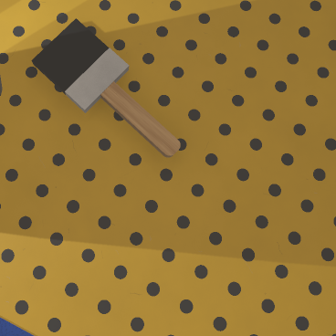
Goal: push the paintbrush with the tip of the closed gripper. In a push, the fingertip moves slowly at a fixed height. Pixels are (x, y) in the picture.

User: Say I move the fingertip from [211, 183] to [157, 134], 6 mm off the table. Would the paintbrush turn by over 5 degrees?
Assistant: No
